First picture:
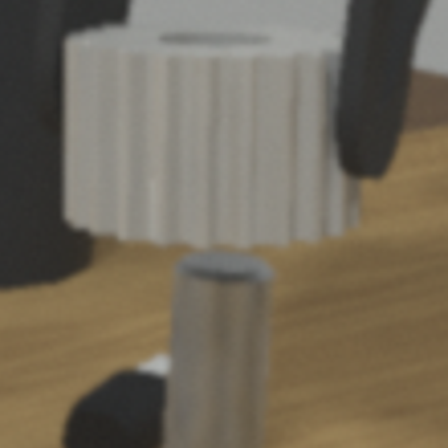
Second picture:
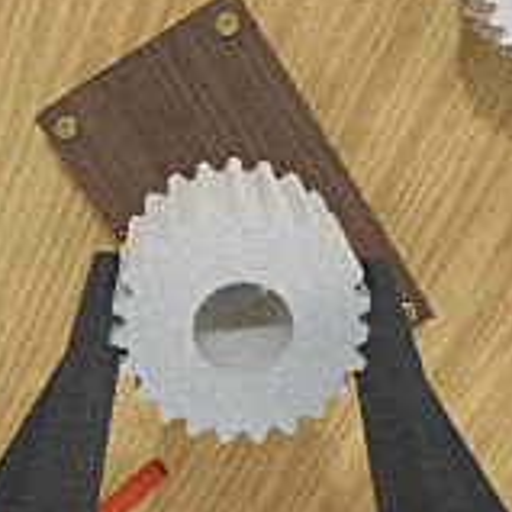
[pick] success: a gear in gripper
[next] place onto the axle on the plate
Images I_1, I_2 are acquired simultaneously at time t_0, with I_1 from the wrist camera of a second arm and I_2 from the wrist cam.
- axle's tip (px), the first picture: (224, 261)
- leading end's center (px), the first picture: (212, 216)
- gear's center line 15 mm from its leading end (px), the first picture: (214, 102)
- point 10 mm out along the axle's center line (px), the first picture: (229, 187)
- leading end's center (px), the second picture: (233, 267)
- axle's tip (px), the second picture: (232, 283)
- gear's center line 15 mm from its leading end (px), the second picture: (239, 305)
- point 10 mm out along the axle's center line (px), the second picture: (233, 306)
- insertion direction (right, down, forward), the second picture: [0.01, -0.30, 0.95]
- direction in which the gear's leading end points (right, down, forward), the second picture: [-0.04, -0.31, 0.95]
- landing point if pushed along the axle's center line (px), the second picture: (232, 252)
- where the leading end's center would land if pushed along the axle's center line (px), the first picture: (209, 271)
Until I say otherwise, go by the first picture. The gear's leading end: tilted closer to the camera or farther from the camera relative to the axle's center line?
closer
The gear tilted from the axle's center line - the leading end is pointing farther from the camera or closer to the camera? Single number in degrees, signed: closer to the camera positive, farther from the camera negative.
2
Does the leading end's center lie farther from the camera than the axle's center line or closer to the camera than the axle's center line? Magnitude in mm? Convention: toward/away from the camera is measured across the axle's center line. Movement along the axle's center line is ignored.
6 mm closer
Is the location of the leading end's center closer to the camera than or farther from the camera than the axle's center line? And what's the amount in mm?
6 mm closer
